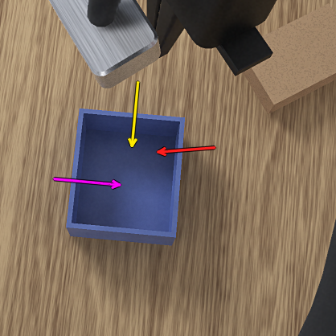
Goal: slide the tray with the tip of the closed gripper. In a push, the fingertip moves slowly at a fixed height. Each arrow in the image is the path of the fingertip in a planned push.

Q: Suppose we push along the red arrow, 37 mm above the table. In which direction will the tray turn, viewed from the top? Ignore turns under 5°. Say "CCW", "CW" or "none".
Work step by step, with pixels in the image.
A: The push goes from [214, 147] to [158, 152].
In the image, it goes mostly left.
The center of mass is at [126, 179]. Projected to the push's height, it's at [126, 174].
The push's line passes above the center of mass.
Pushing left, above the center of mass, turns it counterclockwise.
Answer: CCW
